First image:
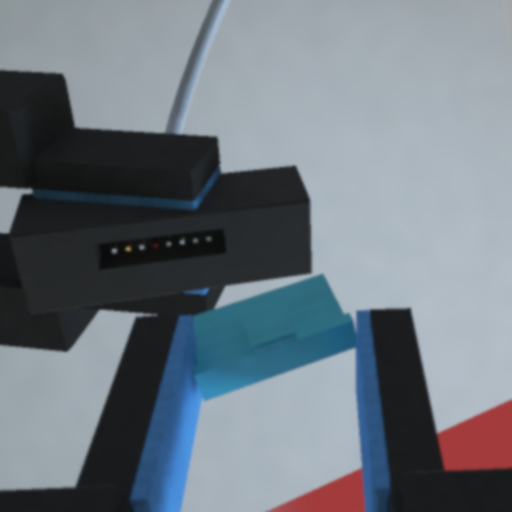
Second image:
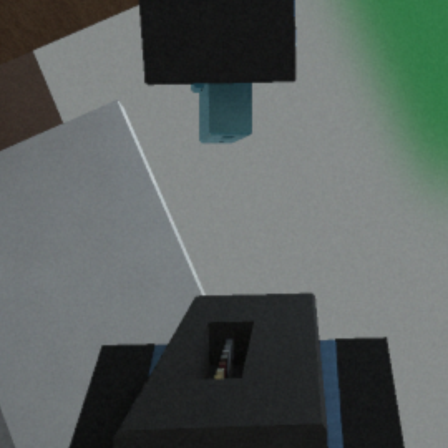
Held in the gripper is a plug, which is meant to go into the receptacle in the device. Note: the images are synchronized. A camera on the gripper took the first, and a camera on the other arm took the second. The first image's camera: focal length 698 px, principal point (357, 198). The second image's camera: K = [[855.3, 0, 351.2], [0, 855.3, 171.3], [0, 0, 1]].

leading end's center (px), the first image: (260, 305)
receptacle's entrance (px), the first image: (162, 248)
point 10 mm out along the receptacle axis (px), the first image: (163, 278)
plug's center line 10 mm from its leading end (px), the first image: (273, 343)
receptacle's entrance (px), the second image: (223, 346)
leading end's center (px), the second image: (223, 139)
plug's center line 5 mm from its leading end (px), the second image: (222, 100)
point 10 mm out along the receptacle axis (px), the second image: (221, 259)
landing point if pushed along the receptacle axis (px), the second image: (227, 315)
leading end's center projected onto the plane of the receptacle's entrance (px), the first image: (243, 234)

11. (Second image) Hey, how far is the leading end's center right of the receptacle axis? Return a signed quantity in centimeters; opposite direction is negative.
0.1

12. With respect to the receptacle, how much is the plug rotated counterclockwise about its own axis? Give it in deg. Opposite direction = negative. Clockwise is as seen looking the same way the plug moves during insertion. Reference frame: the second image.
9

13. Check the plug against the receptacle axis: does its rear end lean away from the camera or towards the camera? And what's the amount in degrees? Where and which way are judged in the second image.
away, 4 degrees

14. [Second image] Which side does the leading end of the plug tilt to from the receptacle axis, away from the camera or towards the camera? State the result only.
towards

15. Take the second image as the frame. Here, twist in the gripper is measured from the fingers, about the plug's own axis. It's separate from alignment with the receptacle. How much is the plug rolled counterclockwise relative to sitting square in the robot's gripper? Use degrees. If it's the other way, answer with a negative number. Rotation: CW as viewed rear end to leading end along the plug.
9

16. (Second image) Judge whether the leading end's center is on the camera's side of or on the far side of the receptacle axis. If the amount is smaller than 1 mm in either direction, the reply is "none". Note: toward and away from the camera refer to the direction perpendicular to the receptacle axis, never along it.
far side

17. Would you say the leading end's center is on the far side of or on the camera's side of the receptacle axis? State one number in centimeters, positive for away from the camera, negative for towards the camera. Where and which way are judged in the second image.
1.5

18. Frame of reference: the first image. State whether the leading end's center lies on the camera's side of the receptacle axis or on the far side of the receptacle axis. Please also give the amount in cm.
camera's side, 0.1 cm

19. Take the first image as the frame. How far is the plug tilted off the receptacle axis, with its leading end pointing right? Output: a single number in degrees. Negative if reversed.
-4

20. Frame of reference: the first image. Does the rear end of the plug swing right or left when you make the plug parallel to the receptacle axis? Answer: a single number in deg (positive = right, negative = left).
-4
